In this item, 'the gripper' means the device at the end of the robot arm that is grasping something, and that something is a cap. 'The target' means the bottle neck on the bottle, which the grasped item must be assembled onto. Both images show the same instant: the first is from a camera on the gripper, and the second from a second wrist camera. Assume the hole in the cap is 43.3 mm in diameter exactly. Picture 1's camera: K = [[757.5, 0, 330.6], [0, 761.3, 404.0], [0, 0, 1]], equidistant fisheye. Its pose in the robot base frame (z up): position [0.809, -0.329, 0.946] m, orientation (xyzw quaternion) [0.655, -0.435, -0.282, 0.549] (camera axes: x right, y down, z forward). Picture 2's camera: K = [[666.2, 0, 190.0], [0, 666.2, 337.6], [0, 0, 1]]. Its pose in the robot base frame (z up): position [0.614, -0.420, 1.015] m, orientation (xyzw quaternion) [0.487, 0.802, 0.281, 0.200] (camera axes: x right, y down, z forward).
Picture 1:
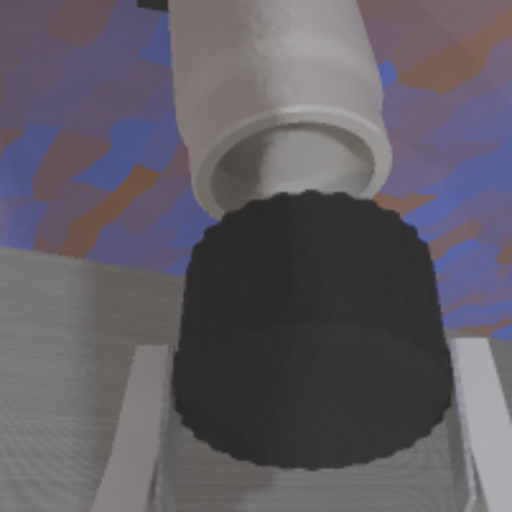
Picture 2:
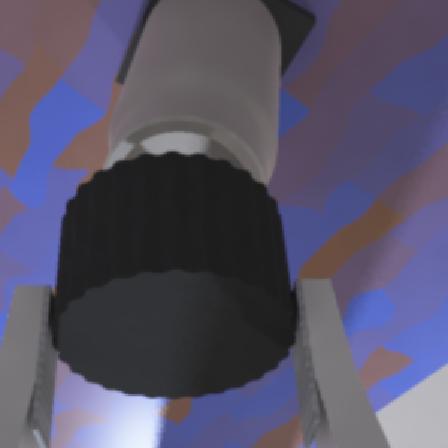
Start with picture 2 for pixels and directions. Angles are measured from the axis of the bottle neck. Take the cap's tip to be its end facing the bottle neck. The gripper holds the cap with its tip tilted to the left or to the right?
The tip is tilted to the left.
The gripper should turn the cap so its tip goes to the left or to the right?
So the tip goes to the right.
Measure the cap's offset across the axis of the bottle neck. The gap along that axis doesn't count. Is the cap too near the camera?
Yes
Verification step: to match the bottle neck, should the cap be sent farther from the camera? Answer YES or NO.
YES
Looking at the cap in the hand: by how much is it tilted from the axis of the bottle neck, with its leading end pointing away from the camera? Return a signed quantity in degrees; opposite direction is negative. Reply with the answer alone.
-9.5
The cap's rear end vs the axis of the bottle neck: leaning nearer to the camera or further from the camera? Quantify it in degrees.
9.5° further
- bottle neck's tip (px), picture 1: [293, 178]
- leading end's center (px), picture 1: [310, 282]
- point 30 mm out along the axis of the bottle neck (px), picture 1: [317, 304]
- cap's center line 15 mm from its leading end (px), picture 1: [311, 343]
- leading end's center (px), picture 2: [172, 234]
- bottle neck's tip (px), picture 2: [183, 193]
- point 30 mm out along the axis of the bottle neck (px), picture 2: [167, 273]
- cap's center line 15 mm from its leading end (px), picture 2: [173, 289]
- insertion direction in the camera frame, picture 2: [0.11, -0.73, 0.67]
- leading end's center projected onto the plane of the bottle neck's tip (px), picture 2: [183, 177]
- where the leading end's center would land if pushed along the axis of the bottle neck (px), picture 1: [293, 192]
